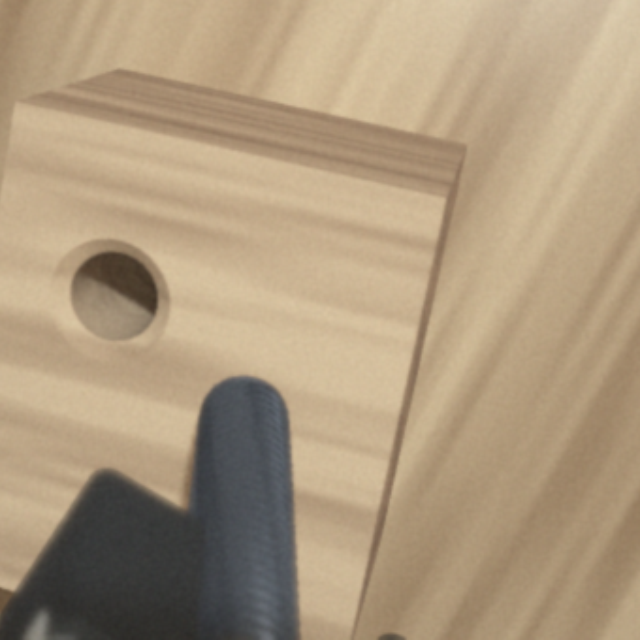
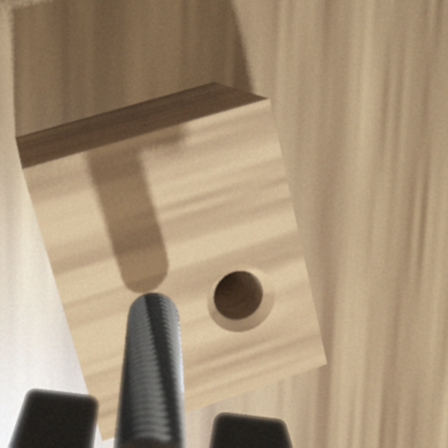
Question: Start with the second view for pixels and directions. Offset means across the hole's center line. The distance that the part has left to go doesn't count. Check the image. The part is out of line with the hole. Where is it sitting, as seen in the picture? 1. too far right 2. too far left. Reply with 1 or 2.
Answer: 2
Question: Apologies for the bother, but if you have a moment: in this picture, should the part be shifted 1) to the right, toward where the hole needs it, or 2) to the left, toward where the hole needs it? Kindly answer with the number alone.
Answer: 1
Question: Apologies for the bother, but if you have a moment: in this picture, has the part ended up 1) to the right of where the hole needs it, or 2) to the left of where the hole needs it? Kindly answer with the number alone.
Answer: 2
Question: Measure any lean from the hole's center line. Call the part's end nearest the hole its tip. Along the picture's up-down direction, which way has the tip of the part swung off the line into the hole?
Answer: Upward
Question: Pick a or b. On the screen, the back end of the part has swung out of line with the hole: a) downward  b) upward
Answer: a
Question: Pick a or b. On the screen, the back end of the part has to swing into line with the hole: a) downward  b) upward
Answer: b
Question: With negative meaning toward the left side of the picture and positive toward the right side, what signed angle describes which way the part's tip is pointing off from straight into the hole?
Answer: +12°
